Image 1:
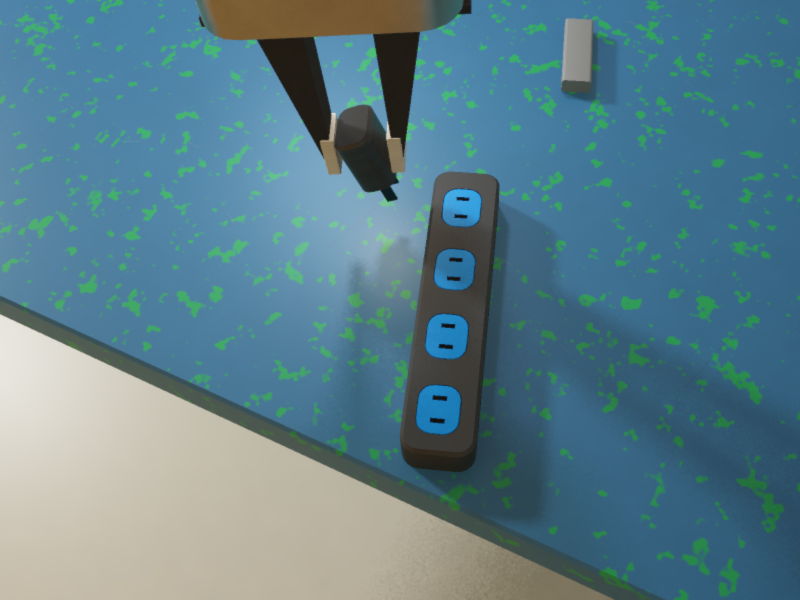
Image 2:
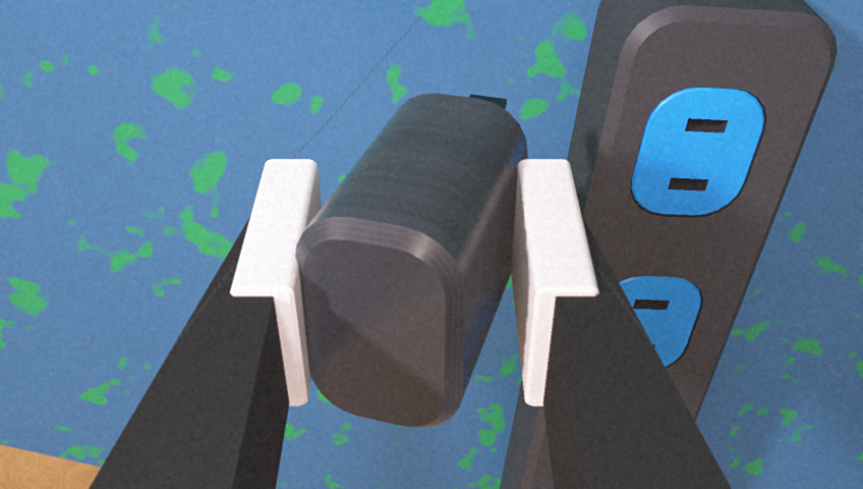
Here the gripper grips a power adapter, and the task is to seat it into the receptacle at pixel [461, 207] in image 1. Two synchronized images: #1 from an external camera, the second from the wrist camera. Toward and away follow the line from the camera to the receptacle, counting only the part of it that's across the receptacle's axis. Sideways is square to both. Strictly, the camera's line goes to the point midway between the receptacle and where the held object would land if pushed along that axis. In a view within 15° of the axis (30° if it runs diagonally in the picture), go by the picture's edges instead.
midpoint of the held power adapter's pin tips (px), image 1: (393, 192)
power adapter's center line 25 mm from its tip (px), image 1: (376, 164)
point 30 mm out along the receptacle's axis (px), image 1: (462, 174)
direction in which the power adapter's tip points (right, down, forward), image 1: [0.38, 0.54, 0.75]
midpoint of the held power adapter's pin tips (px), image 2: (487, 133)
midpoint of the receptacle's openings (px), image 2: (697, 155)
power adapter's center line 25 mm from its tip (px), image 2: (447, 205)
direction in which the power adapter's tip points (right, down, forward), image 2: [0.29, -0.54, 0.79]
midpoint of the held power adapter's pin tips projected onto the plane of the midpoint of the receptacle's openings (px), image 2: (485, 121)
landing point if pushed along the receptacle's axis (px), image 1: (393, 196)

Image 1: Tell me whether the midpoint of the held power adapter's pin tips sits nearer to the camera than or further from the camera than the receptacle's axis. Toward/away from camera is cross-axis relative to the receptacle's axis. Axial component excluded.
further

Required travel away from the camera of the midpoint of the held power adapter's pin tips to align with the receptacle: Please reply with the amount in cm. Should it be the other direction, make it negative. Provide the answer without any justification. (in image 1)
-1.1

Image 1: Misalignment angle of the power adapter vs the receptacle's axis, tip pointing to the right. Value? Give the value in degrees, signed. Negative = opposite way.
19

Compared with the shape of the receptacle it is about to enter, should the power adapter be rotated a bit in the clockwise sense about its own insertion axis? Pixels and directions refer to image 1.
Yes

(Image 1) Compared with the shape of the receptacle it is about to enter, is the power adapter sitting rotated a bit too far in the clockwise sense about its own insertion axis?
No

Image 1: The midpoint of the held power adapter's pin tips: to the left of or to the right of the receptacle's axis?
left

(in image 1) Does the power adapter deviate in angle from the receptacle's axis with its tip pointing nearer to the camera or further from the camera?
nearer

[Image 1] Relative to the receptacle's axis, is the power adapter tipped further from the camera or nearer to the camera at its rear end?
further

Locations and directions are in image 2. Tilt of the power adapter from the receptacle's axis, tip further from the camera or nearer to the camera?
further

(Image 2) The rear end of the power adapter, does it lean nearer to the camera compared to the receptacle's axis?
yes
